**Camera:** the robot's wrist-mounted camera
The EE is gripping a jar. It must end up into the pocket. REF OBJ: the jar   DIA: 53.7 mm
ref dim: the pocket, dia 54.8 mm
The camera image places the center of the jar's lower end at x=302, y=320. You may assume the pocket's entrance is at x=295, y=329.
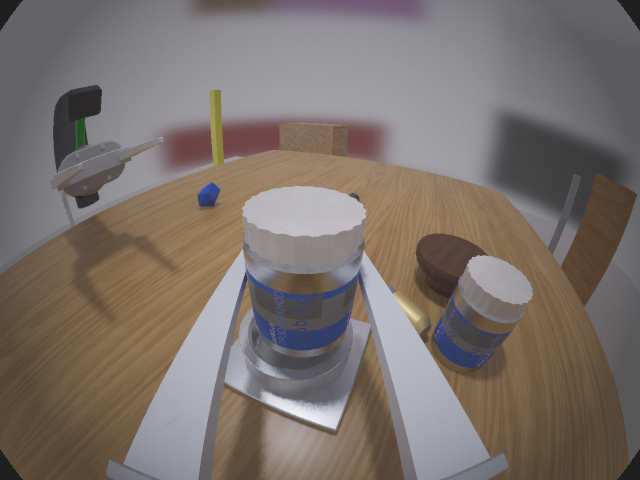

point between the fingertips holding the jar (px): x=302, y=248
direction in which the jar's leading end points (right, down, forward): [-0.06, 0.86, 0.51]
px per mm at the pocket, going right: 1.6
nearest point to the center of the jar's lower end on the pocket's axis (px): x=295, y=319
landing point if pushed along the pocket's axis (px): x=302, y=329
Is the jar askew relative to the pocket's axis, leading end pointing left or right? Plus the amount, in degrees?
1° left
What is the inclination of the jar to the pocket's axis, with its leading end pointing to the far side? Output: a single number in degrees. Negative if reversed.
+1
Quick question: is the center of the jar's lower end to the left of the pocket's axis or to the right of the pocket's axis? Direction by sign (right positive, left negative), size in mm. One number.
+4
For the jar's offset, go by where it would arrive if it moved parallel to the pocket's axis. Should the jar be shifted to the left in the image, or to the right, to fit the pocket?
It should be shifted to the left.
